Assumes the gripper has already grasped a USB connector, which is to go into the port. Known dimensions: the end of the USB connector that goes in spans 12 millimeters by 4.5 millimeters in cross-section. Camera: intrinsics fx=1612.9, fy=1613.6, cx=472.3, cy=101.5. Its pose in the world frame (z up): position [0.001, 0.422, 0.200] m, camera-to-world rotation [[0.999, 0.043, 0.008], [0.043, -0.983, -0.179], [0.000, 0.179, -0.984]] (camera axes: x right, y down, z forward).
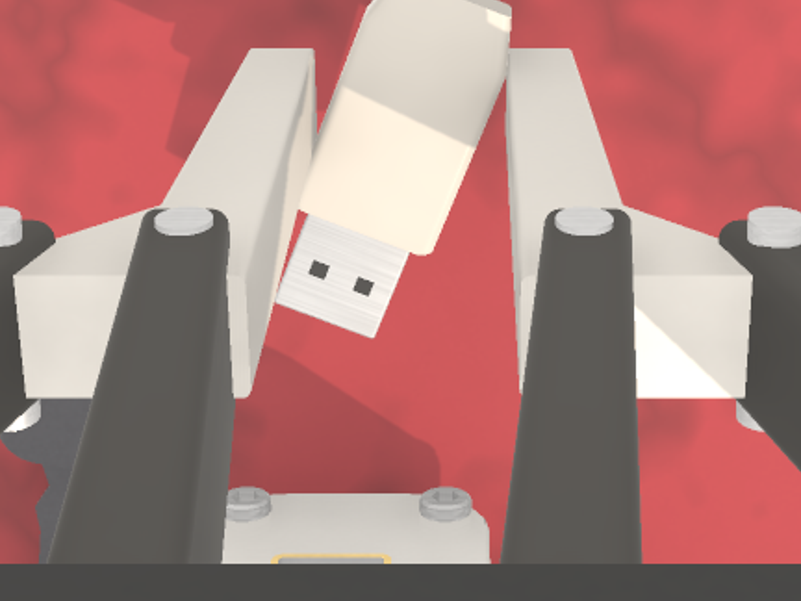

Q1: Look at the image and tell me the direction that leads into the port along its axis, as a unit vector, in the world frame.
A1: [0.04, -1.00, 0.00]
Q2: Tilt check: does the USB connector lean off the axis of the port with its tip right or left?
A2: Left
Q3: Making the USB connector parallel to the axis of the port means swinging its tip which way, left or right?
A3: Right
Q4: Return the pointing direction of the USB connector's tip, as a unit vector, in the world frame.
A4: [-0.33, -0.94, -0.11]
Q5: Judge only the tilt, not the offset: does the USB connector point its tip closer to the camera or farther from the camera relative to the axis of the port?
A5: Farther
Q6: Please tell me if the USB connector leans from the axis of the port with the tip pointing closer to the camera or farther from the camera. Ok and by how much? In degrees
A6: Farther, 9 deg
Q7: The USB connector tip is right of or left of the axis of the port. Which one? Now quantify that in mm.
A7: 0.0 mm
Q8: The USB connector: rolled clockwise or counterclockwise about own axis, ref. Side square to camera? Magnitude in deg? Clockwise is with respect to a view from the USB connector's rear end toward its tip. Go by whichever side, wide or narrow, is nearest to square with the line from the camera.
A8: Counterclockwise, 3 deg
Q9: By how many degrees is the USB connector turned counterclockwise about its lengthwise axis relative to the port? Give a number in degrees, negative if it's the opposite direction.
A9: 0
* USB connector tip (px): [325, 313]
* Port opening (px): [330, 567]
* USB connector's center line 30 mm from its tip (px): [421, 77]
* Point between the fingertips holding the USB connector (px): [410, 93]
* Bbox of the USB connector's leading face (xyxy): [273, 287, 376, 340]
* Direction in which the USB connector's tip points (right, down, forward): [-0.37, 0.89, 0.27]
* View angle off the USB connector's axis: 65 deg
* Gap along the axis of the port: 30.9 mm
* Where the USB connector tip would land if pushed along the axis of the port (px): [330, 567]
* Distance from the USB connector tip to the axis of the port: 0.1 mm
